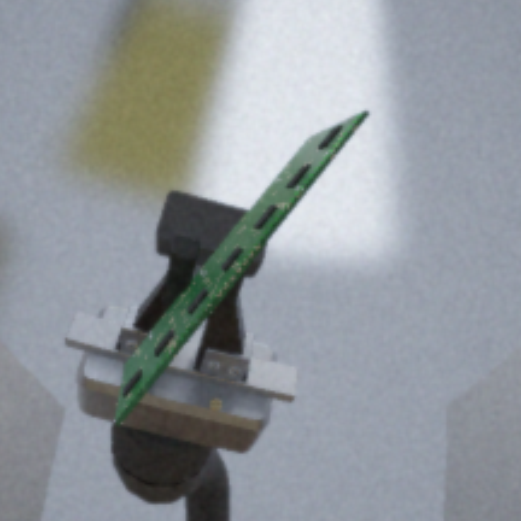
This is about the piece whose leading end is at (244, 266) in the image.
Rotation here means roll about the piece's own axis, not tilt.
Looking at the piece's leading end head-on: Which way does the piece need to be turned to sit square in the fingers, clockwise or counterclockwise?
counterclockwise

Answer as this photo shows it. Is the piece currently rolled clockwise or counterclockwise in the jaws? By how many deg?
clockwise, 24°

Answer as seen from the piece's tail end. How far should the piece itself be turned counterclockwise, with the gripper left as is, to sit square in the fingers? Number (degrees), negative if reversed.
-24

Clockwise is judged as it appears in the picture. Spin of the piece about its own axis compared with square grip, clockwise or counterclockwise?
clockwise
